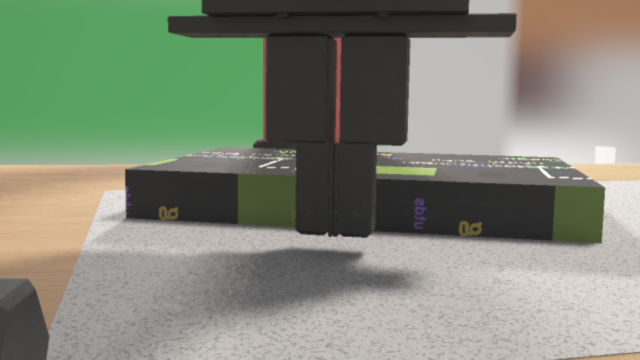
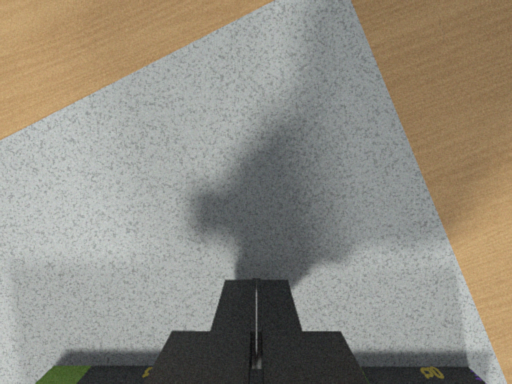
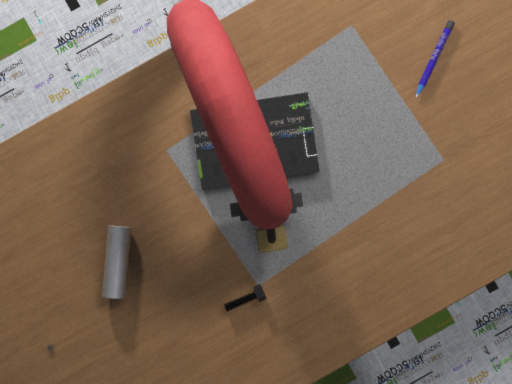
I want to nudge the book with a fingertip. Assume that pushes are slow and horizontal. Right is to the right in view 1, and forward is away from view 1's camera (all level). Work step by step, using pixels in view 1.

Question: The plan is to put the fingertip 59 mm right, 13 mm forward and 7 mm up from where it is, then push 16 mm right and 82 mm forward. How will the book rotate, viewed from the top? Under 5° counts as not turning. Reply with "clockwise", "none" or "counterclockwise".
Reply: Center of mass: (369, 183)
Path: (487, 211) to (481, 184)
Looking along the push, its line passes 57 mm right of the center of mass.
Pushing on the right turns it counterclockwise.
Answer: counterclockwise
